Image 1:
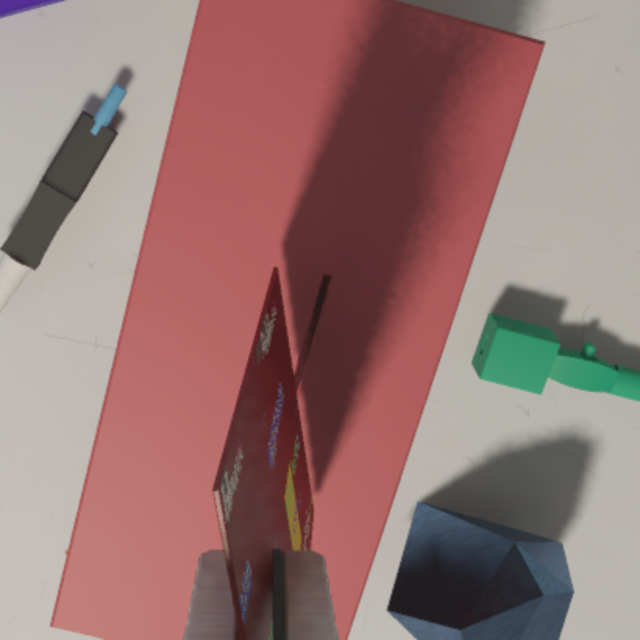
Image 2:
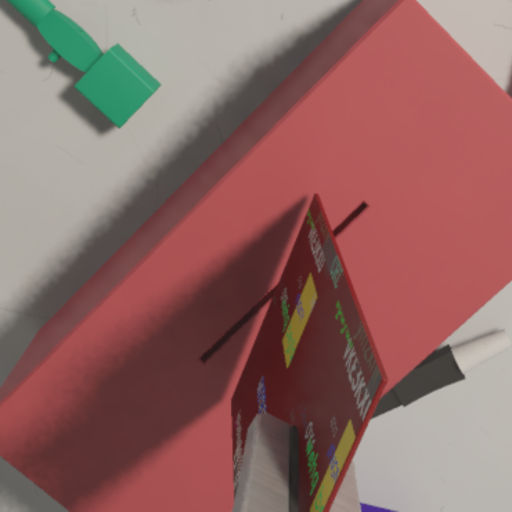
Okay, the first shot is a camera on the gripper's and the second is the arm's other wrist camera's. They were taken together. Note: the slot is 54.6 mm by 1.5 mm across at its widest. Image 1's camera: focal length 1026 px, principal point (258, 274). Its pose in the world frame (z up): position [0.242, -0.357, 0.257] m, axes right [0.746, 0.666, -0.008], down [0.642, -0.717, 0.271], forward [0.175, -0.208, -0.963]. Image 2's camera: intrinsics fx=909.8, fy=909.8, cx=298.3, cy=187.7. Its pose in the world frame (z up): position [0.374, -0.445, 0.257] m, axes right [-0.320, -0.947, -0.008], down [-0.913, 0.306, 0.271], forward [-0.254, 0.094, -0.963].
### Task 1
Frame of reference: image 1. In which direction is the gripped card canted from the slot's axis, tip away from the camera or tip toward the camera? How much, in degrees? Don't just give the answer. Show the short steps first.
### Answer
Tip at (294, 393)
50 mm back along its center line: (274, 526)
If it were straight, that would be at (302, 516)
The difference has a component of 9.3 px away from the camera
At about 5.76 px/mm, that's 9.3 / 5.76 = 1.6 mm
Its tail end leans asin(1.6 / 50) = 2° that way, so its tip points toward the camera
Answer: 2° toward
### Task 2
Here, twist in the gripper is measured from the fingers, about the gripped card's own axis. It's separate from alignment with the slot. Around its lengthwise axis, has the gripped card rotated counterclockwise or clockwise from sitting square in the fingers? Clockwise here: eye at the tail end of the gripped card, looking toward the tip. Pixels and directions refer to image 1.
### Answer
Counterclockwise
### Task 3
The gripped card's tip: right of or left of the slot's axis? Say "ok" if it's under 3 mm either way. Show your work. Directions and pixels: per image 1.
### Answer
Tip at (294, 393), slot at (291, 398)
Gap along the axis ≈ 3.7 mm
Pushed straight in, it lands at (294, 386)
Its miss has a component of 3.3 px right
Scale that way ≈ 4.85 px/mm
Offset = 3.3 / 4.85 = 0.7 mm
Answer: ok
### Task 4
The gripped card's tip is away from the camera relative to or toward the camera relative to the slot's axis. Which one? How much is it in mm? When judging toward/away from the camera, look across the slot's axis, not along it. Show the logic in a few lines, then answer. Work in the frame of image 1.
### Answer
Image 1: tip at (294, 393), slot at (291, 398)
Image 2: tip at (273, 299), slot at (281, 284)
Let g be the gap along the axis, d the offset away from image 1's camera, and s the offset to the right in image 1
s ≈ 0.7 mm
In image 1 it looks -1.1 mm out along the axis: 0.39 g + 0.92 d = -1.1
In image 2 it looks 3.5 mm out along the axis: 0.37 g - 0.86 d - 0.34 s = 3.5
Solving: g = 3.7 mm, d = -2.8 mm
Answer: 2.8 mm toward
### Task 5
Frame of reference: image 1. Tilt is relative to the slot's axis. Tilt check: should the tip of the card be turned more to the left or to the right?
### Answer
left
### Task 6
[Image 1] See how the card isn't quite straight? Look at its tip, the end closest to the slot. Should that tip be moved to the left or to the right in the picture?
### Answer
Left
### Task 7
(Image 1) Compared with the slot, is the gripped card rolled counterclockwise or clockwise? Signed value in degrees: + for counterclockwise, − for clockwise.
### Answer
+23
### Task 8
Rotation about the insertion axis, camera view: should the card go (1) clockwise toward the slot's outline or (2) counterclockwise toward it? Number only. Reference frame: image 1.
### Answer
1
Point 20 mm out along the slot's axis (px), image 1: (294, 440)
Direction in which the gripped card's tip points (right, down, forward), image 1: [0.10, -0.31, 0.95]
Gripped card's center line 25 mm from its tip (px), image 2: (280, 348)
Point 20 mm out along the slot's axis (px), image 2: (279, 320)
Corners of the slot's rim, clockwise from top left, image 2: (201, 356), (360, 204), (365, 209), (206, 360)
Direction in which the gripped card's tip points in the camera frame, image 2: [-0.09, -0.28, 0.96]
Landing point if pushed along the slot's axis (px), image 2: (273, 293)
